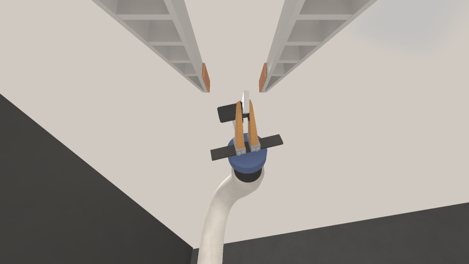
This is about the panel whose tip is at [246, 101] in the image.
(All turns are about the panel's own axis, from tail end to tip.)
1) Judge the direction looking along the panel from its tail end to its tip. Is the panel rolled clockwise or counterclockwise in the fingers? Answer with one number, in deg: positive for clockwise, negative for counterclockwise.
-12

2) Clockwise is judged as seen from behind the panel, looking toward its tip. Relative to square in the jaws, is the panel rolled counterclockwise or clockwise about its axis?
counterclockwise
